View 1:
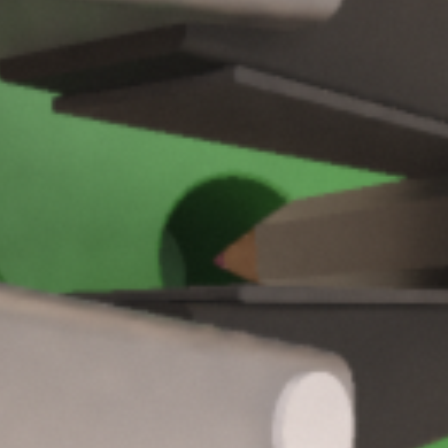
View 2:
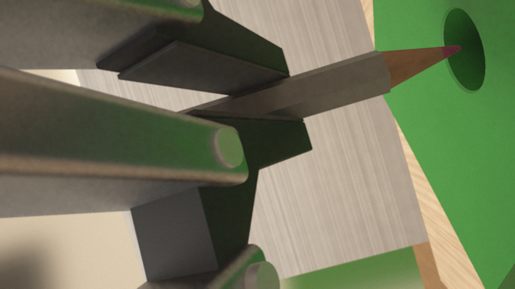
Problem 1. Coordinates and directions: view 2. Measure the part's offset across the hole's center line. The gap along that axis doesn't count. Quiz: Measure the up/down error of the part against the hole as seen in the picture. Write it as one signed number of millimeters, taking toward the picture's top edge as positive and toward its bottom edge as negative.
+1 mm
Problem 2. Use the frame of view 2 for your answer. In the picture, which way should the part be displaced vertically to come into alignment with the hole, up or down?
Down
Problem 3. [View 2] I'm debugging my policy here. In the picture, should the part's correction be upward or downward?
Downward
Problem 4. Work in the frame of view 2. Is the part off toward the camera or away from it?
toward
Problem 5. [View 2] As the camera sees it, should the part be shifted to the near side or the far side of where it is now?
the far side
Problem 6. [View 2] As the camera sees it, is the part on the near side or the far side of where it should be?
the near side
